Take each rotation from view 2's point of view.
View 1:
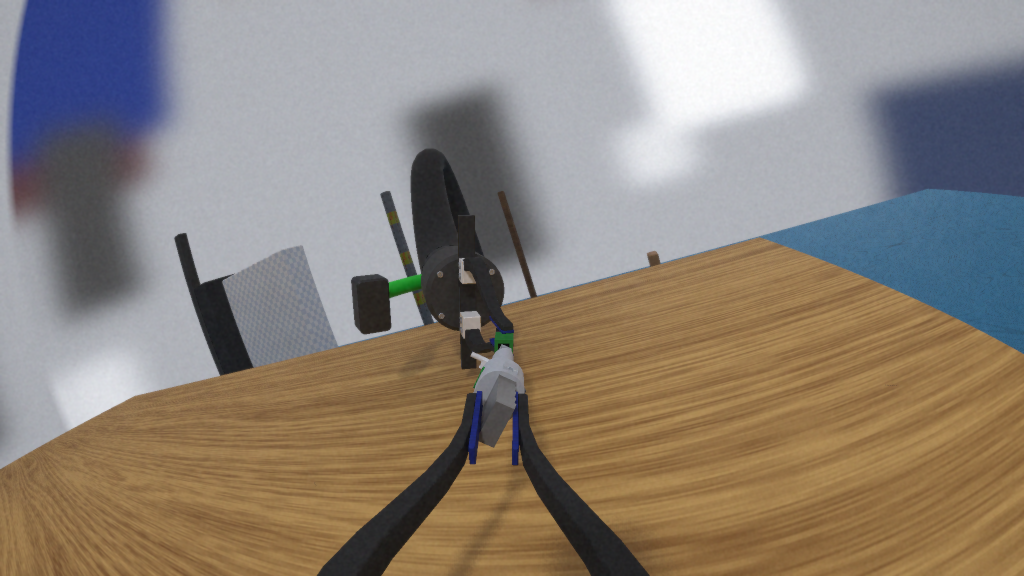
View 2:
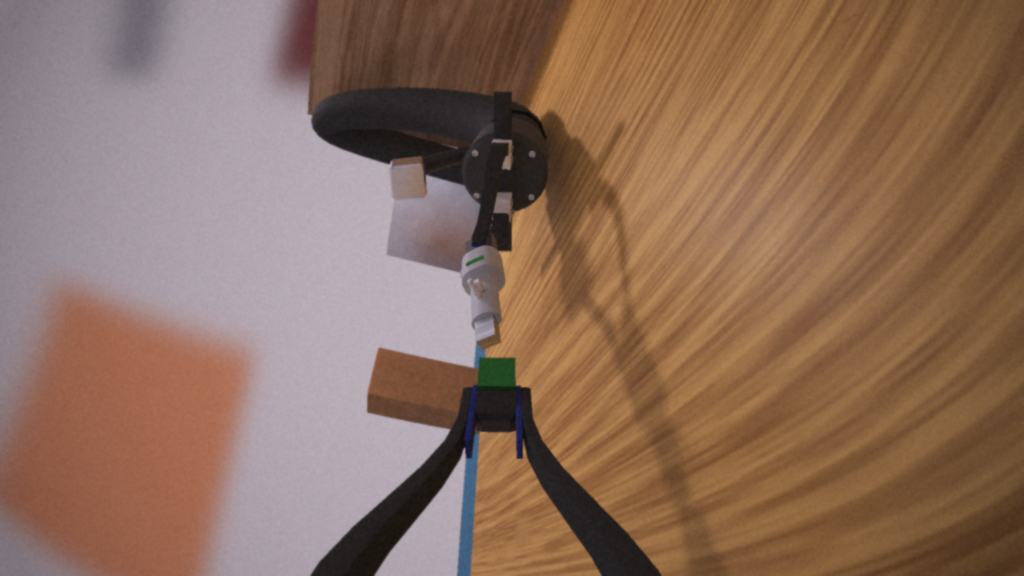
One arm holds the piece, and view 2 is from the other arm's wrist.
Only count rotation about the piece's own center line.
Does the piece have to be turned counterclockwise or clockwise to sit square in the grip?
Clockwise
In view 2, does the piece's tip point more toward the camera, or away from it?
Toward
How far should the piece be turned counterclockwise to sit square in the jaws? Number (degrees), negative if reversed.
-25
